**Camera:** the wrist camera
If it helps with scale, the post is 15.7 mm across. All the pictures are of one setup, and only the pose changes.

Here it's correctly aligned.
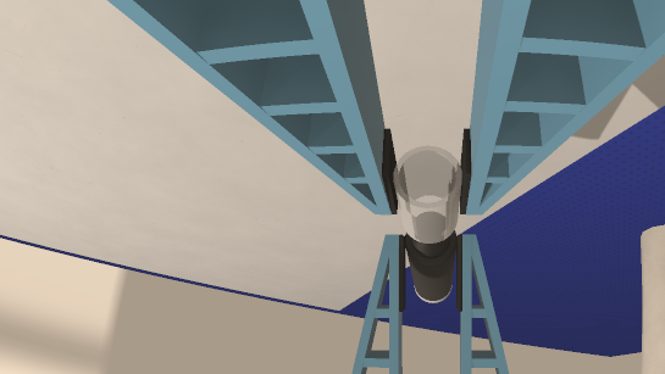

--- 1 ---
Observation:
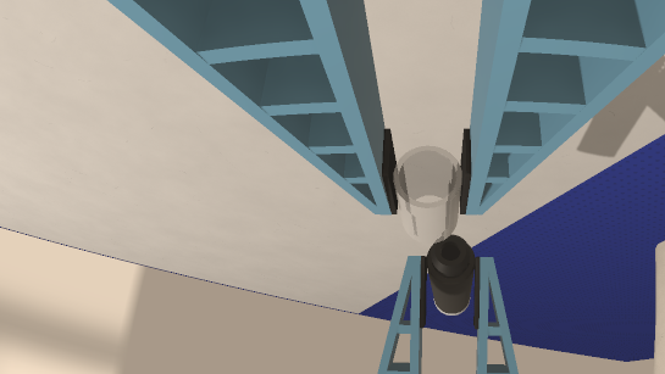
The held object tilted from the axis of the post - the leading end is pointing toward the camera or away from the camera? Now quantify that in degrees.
away, 0.3°

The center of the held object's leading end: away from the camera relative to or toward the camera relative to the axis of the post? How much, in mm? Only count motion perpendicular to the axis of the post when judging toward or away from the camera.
away, 5 mm

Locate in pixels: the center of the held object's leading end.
(429, 217)

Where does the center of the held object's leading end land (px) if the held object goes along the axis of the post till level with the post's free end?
(433, 239)

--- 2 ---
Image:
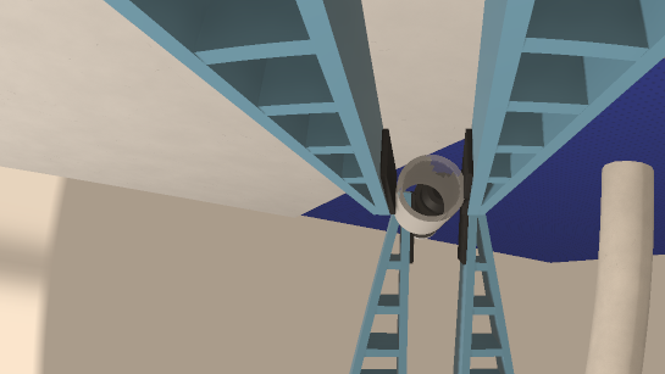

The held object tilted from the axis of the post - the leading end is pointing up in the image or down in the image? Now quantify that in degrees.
0.0°

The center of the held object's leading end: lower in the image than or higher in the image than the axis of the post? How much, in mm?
lower, 11 mm

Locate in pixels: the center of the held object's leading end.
(421, 206)

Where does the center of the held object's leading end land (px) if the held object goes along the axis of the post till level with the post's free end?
(416, 216)

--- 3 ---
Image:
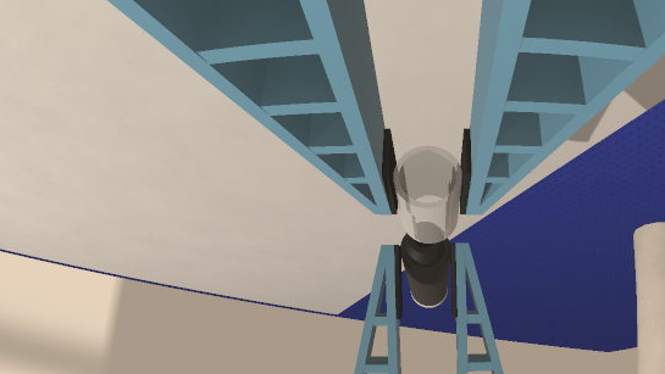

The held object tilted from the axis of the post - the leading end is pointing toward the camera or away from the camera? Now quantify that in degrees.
0.0°

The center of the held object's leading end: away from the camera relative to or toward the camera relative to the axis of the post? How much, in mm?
away, 1 mm

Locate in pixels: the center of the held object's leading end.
(429, 217)

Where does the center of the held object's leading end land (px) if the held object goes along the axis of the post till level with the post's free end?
(430, 234)

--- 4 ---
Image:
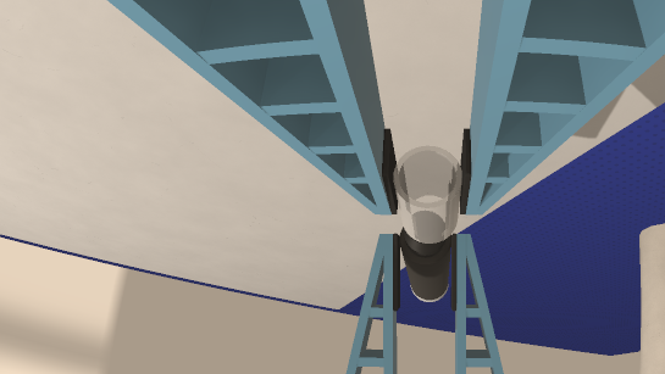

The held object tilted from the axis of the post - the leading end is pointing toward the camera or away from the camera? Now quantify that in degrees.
toward, 0.1°

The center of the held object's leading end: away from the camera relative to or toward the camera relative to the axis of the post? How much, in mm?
0 mm

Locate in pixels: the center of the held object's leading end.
(429, 217)

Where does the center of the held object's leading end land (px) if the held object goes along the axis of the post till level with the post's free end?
(430, 227)

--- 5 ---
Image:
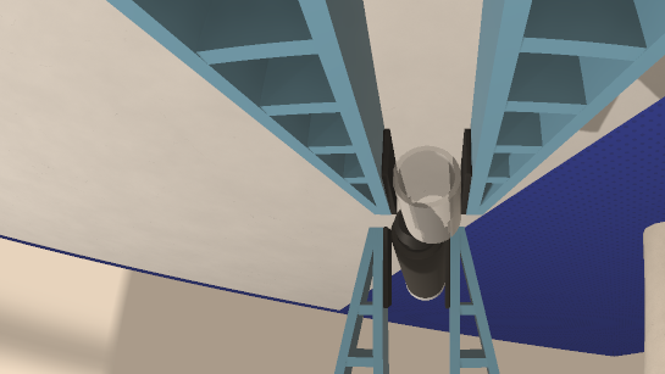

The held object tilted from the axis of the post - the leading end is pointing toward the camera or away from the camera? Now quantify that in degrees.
toward, 0.3°

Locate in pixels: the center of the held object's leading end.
(433, 217)

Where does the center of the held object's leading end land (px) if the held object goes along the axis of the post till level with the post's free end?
(433, 219)

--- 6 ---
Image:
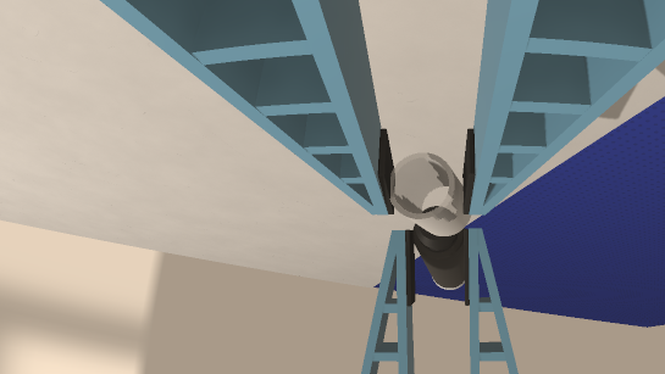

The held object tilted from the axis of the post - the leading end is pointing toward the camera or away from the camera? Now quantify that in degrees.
away, 3.7°

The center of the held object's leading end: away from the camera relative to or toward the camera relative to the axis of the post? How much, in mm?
away, 1 mm

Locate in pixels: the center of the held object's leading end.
(444, 209)

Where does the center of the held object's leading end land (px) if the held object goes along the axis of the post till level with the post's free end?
(446, 218)

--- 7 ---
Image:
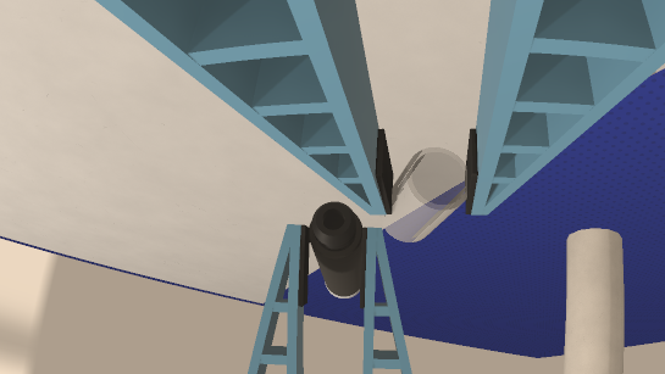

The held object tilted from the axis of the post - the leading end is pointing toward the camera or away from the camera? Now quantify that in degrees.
away, 0.5°

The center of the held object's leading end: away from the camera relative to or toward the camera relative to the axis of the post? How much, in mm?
away, 1 mm

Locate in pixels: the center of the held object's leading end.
(407, 215)

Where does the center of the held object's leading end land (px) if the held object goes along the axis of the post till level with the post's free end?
(406, 219)
